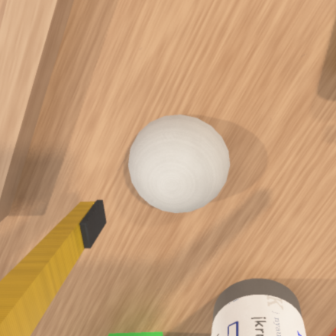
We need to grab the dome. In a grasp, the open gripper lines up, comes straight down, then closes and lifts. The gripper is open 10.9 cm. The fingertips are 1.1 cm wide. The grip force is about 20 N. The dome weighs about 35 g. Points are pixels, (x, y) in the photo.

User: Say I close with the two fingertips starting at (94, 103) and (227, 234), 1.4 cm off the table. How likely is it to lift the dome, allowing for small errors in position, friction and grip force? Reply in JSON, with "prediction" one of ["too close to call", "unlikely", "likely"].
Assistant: {"prediction": "too close to call"}
